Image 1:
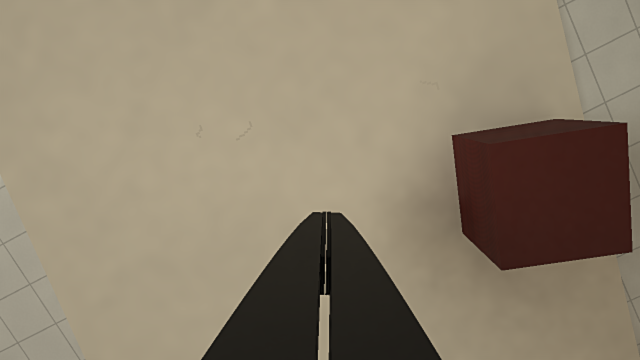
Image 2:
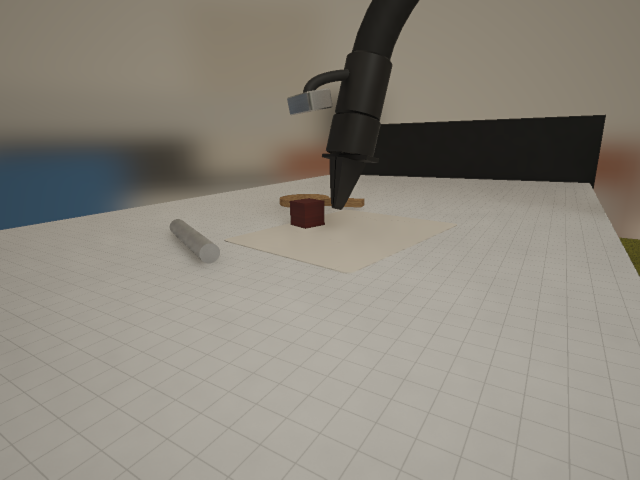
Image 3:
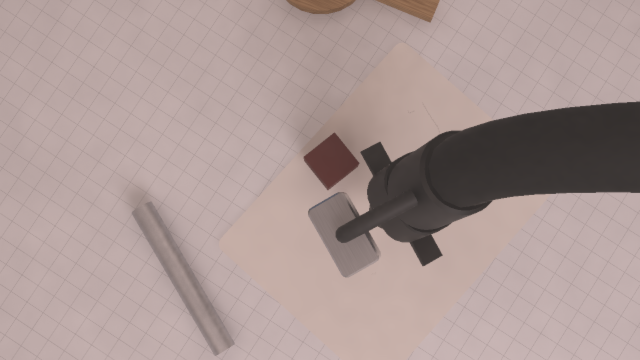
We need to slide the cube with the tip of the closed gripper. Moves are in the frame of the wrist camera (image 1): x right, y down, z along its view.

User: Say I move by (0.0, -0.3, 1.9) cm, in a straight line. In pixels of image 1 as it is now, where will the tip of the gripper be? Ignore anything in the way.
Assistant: (326, 213)

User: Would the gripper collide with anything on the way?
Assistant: No
